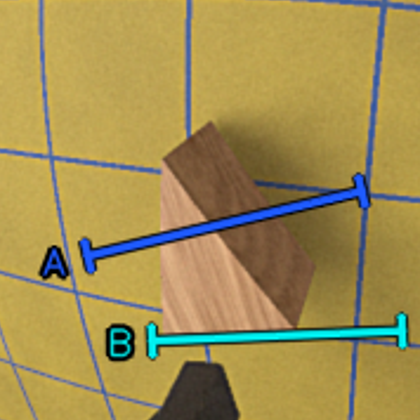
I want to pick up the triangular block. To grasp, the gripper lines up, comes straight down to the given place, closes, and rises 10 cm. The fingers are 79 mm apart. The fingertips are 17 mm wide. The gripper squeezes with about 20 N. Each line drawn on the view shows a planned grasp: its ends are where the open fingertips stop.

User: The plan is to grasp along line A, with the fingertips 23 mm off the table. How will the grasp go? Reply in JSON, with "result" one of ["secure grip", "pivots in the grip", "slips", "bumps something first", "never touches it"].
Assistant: {"result": "secure grip"}
